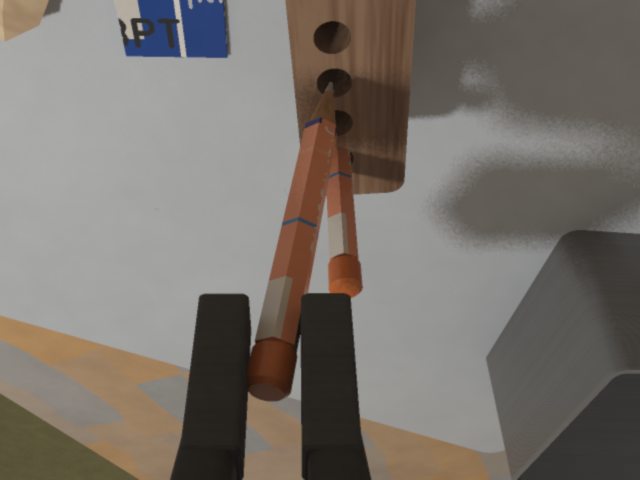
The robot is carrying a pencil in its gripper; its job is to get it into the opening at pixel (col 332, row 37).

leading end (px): (331, 83)
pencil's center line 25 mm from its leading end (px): (317, 149)
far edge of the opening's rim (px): (333, 54)
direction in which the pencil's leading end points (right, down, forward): [0.15, -0.75, 0.64]
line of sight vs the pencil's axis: 37.0°
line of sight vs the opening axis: 33.3°
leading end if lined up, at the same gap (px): (332, 38)
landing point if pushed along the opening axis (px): (331, 82)
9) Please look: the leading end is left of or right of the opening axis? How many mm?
1.0 mm left
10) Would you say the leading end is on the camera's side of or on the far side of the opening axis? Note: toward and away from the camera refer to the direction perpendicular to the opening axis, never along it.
far side
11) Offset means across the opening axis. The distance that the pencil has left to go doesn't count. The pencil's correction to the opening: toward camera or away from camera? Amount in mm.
Toward camera, 12.9 mm.
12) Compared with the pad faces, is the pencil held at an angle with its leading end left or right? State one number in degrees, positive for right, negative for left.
9.3
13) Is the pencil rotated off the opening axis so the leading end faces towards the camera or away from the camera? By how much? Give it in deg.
1.0° away
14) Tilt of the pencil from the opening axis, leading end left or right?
right
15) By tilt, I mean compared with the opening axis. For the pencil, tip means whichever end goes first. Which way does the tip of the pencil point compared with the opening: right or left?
Right
